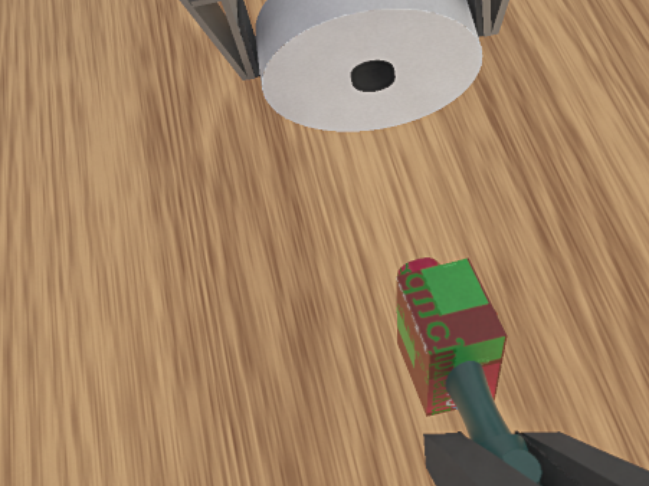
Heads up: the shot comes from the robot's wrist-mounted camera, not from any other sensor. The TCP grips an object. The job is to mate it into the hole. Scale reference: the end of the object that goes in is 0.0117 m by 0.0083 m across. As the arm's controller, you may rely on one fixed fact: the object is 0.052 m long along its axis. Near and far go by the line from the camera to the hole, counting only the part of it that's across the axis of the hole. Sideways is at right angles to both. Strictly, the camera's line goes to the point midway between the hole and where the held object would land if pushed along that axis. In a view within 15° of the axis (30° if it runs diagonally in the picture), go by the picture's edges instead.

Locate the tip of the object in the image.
(417, 272)
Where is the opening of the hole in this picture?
(372, 76)
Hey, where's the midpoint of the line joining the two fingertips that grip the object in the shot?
(488, 446)
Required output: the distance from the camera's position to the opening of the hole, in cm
21.9 cm
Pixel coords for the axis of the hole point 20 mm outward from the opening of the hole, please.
(388, 151)
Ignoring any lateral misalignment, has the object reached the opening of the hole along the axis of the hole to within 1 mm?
no
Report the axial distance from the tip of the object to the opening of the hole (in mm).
51.0 mm
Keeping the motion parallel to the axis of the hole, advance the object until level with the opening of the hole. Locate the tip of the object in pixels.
(371, 58)
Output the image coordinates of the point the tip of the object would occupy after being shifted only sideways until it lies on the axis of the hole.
(418, 286)
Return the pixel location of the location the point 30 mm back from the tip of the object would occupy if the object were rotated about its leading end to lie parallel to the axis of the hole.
(453, 438)
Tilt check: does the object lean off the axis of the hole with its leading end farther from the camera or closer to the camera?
farther
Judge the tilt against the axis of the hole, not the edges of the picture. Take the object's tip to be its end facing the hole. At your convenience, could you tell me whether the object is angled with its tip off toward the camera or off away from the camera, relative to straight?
Away
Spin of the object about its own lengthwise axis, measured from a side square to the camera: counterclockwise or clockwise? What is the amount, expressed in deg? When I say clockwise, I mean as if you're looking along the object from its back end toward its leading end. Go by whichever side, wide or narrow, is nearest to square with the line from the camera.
clockwise, 11.4 degrees
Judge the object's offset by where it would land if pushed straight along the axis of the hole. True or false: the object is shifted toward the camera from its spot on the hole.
True
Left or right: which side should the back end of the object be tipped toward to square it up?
Left
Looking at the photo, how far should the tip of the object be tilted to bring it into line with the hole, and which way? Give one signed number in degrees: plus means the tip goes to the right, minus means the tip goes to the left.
10.8°
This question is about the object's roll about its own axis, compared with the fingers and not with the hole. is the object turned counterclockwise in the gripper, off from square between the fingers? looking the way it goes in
yes
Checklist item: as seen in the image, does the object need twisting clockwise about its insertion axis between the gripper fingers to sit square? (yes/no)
Yes
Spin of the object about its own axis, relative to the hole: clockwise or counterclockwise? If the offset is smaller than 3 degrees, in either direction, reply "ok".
clockwise
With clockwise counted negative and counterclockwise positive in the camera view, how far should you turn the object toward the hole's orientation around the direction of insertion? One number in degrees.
+5.7°
